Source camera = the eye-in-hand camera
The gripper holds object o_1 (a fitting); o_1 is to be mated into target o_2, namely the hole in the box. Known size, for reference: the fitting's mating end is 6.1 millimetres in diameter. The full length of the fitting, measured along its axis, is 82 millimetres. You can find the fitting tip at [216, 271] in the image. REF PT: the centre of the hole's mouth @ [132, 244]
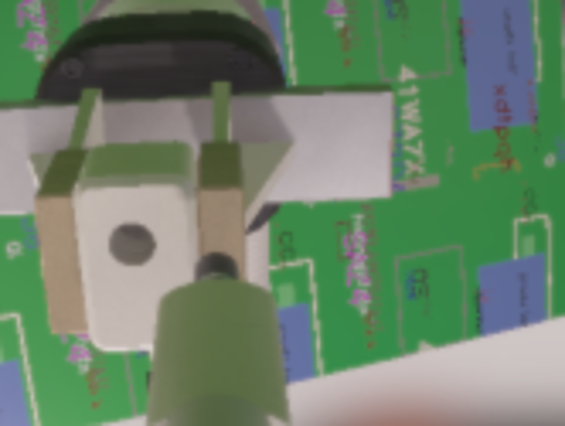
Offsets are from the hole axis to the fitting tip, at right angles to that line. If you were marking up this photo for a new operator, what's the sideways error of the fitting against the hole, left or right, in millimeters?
Right, 12.1 mm
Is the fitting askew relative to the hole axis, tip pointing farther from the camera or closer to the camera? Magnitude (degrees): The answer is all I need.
0 deg
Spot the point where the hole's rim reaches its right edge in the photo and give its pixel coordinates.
[156, 247]
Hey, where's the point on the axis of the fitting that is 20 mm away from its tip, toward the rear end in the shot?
[217, 346]
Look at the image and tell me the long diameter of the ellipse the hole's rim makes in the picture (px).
48
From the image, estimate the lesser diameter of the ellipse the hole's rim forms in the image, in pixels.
43
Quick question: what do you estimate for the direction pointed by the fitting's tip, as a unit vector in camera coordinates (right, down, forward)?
[-0.04, -0.41, 0.91]
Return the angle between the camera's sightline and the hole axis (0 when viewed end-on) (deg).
25
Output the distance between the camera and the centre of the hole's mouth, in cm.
13.7 cm
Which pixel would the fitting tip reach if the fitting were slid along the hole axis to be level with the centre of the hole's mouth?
[216, 245]
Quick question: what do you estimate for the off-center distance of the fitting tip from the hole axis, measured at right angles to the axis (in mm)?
12.1
